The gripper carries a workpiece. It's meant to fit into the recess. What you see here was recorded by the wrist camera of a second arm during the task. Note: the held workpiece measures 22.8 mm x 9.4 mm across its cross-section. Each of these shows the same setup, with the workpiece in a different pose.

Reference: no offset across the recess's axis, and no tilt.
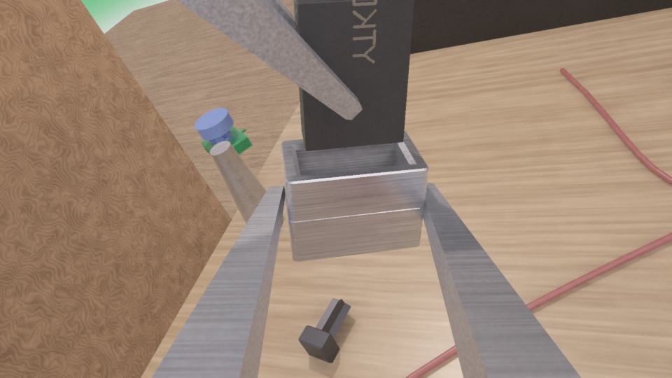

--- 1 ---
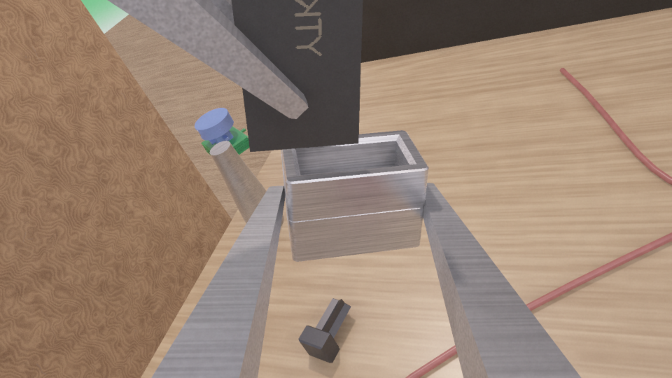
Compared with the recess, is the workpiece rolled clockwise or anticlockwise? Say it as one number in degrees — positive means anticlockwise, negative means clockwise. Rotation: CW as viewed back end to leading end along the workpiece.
-1
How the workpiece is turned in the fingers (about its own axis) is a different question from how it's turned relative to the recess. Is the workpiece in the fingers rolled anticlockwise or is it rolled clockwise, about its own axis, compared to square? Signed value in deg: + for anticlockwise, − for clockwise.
1
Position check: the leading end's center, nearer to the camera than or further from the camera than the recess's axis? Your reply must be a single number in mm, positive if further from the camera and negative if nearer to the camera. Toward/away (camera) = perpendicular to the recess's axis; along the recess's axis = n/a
-8.3
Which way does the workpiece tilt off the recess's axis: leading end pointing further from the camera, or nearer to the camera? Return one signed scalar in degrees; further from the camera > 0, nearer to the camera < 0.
1
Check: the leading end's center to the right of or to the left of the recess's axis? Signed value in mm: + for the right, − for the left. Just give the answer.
-11.0
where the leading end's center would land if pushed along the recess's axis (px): (305, 173)

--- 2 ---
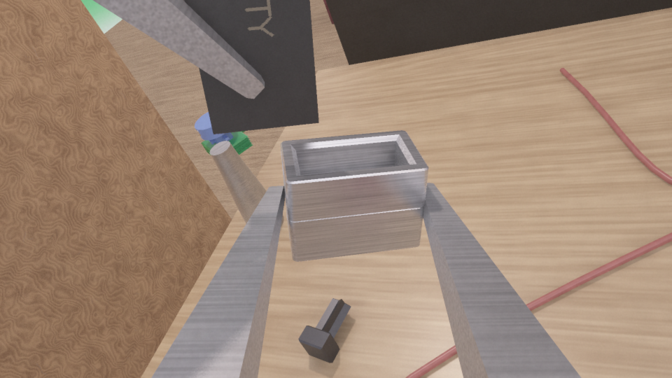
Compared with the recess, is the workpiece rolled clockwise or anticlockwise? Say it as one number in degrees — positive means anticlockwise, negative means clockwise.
-1
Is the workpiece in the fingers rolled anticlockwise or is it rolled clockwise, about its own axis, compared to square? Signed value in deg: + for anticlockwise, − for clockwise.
0
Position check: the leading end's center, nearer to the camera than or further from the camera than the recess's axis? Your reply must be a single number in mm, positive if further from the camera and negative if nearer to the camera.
-2.2
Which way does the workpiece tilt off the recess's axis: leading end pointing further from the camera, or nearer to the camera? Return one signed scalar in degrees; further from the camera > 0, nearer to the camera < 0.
0
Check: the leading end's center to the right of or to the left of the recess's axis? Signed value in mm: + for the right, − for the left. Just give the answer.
-19.4
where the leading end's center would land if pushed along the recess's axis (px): (270, 162)

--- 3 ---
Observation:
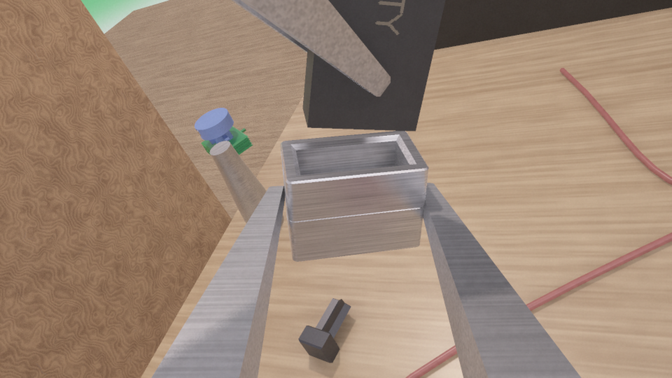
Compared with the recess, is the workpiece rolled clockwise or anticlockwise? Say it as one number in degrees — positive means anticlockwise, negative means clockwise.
0
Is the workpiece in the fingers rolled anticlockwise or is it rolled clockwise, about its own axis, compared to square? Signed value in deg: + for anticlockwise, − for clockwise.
-20
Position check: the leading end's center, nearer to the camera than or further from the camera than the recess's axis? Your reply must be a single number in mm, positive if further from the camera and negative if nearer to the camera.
-8.4
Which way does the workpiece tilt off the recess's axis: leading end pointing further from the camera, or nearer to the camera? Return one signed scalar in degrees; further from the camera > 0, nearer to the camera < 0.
-2
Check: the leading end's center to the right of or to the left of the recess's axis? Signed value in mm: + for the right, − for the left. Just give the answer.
1.5
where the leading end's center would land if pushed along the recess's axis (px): (357, 172)
